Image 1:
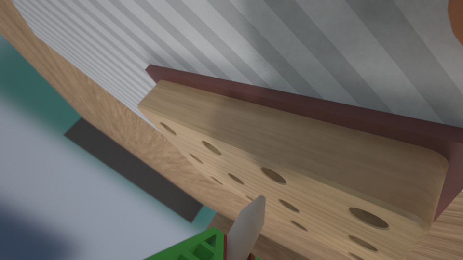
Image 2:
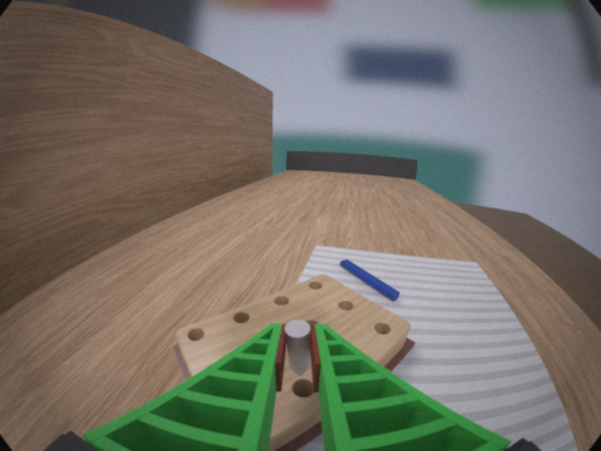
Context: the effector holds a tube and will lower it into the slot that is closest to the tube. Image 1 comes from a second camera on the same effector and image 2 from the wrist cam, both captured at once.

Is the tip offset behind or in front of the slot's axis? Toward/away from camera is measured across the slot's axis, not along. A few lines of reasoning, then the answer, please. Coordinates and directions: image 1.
Image 1: tip at [263, 196], slot at [272, 176]
Image 2: tip at [300, 373], slot at [303, 388]
Let g be the gap along the axis, d the offset away from image 1's camera, and s the offset to the right in image 1
s ≈ 0.8 mm
In image 1 it looks 10.0 mm out along the axis: 0.96 g + 0.28 d = 10.0
In image 2 it looks 8.3 mm out along the axis: 0.49 g + 0.83 d - 0.27 s = 8.3
Solving: g = 9.0 mm, d = 5.0 mm
=> Behind
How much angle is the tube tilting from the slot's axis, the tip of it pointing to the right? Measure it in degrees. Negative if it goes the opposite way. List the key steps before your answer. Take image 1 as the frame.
Tip at [263, 196]
20 mm back along its center line: [240, 239]
If it were straight, that would be at [239, 238]
The difference has a component of 2.2 px to the right
At about 2.5 px/mm, that's 2.2 / 2.5 = 0.9 mm
Its rear end leans asin(0.9 / 20) = 3° that way, so its tip points to the left
=> -3
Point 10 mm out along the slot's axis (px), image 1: [261, 195]
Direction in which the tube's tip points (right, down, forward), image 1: [0.50, -0.79, 0.34]
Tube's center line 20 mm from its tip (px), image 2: [298, 352]
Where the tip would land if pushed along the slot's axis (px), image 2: [299, 381]
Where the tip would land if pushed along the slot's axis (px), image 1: [272, 179]
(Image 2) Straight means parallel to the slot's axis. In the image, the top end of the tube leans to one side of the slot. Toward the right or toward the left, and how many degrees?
Toward the left, 3°
